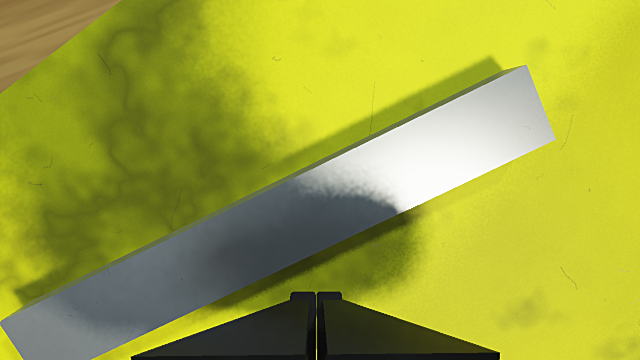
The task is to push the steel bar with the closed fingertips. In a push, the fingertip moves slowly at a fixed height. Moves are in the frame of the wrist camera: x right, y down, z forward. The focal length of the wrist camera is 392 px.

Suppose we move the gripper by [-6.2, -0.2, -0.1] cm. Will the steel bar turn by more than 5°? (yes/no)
yes

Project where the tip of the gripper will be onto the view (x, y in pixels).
[123, 310]

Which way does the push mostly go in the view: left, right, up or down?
left

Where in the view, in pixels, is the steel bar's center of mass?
[271, 227]

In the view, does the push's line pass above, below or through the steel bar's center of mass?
Below it

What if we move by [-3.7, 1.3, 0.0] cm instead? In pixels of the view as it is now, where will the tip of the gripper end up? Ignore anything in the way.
[200, 357]

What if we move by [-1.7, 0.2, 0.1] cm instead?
[262, 320]
